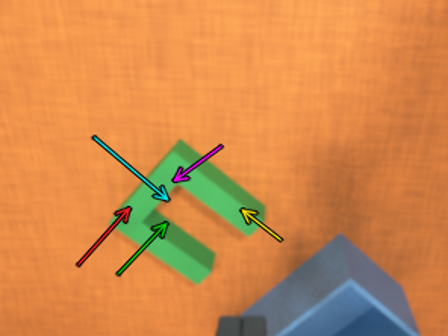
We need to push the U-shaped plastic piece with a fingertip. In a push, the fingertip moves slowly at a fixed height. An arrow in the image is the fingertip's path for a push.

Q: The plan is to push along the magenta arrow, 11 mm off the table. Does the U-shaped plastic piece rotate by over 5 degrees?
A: Yes
